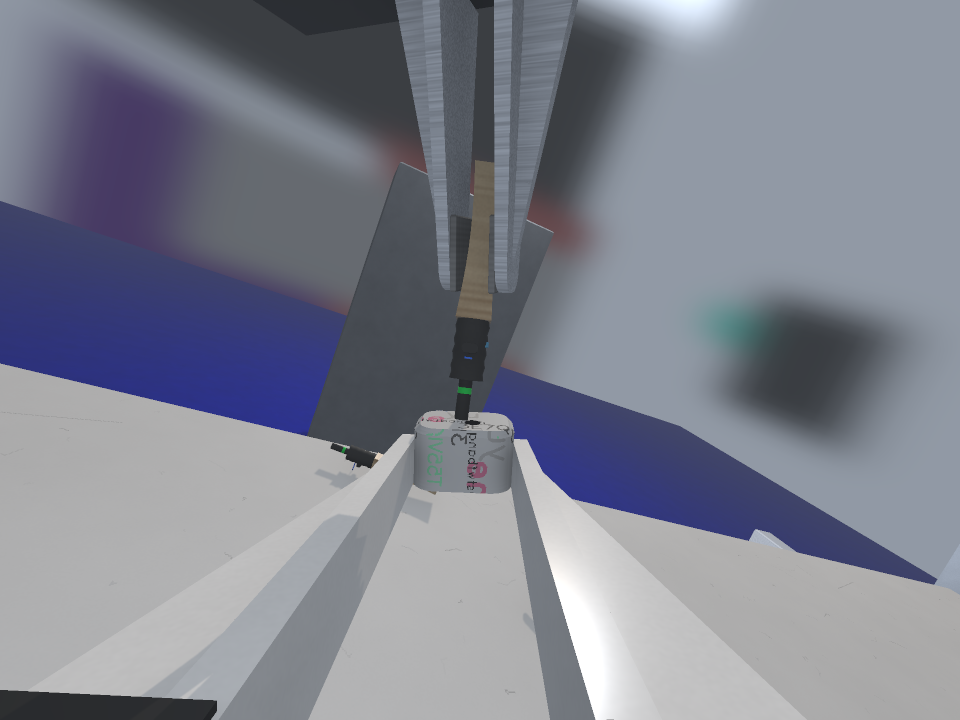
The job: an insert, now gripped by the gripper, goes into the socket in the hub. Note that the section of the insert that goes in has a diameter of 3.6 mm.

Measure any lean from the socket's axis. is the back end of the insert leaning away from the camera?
yes

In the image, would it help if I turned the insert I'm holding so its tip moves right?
Yes

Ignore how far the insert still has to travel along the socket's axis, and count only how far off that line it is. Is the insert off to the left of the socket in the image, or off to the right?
It's off to the left.

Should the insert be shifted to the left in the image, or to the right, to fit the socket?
It should be shifted to the right.
